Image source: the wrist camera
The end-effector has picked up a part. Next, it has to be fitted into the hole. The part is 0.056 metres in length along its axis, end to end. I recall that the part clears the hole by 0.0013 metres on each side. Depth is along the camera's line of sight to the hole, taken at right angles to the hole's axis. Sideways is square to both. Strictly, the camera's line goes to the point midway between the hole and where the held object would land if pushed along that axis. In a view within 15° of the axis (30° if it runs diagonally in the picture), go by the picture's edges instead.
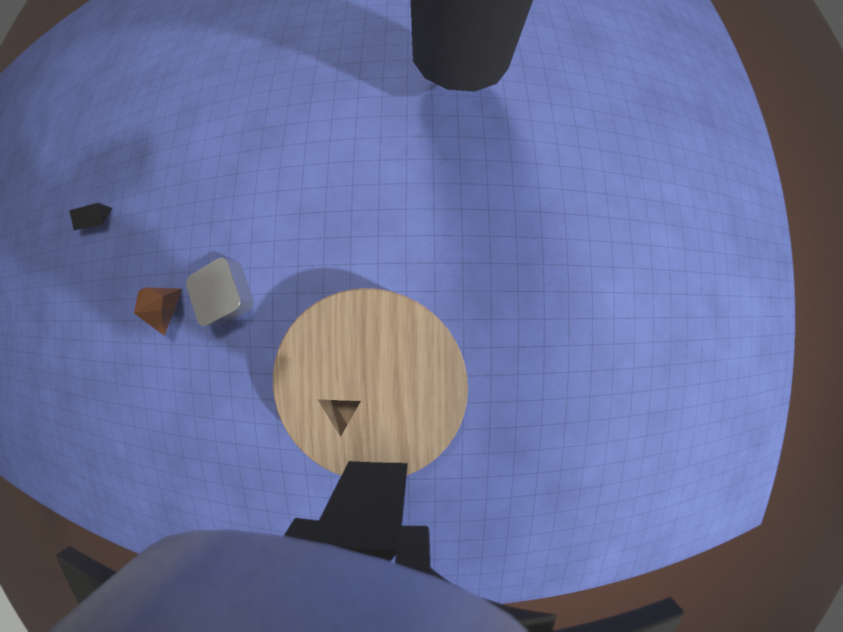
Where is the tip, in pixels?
(378, 477)
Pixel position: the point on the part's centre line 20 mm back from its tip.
(372, 501)
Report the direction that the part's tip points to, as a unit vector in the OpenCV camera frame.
[0.00, 0.00, 1.00]
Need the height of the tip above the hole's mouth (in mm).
81.8
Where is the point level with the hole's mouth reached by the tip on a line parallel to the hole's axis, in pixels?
(393, 419)
